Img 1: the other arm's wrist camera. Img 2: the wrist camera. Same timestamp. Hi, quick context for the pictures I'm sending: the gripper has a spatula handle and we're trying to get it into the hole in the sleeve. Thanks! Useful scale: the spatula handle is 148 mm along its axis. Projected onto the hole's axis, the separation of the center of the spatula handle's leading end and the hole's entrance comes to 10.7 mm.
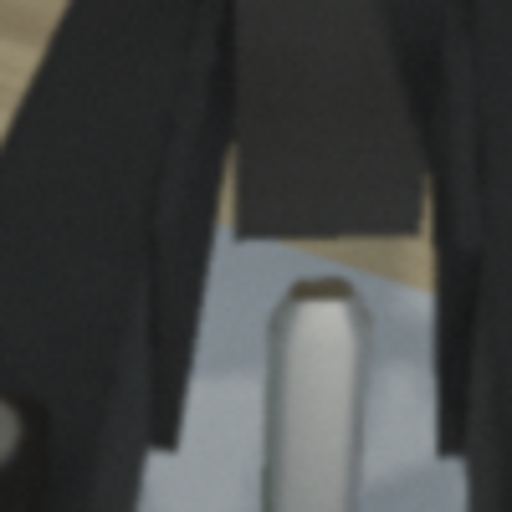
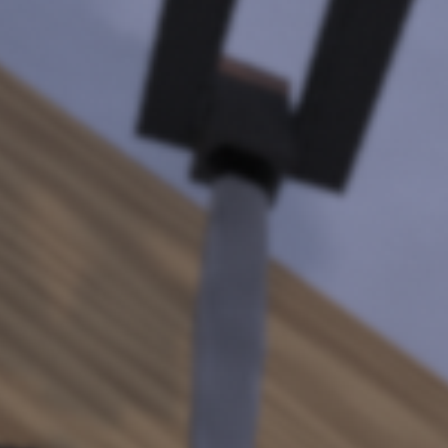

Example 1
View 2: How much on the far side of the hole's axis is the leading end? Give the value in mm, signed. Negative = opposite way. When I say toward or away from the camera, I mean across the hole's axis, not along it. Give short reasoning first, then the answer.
View 2: leading end at (240, 188), hole at (240, 168)
View 1: leading end at (321, 289), hole at (325, 191)
Let g be the gap along the axis, d the offset away from view 2's camera, and s the offset to the right in view 2
s ≈ 0.2 mm
In view 2 it looks 2.9 mm out along the axis: 0.3 g + 0.95 d = 2.9
In view 1 it looks 7.6 mm out along the axis: 0.69 g - 0.71 d + 0.15 s = 7.6
Solving: g = 10.7 mm, d = -0.3 mm
=> -0.3

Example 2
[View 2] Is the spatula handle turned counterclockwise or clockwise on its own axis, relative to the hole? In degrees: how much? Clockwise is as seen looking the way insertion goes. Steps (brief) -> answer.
Across its leading end, its midline runs from (223, 182) to (256, 194)
Matched to the hole, that would run from (223, 182) to (256, 194)
So it's rolled about 0°
=> 0°
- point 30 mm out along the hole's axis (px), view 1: (311, 437)
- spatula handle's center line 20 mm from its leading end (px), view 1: (313, 446)
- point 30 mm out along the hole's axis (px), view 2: (234, 235)
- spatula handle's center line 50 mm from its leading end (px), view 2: (230, 325)
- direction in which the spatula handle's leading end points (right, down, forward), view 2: [-0.06, -0.39, 0.92]
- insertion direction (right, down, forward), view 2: [-0.05, -0.39, 0.92]
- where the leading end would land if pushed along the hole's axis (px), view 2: (241, 166)
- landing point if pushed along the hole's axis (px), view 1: (327, 195)
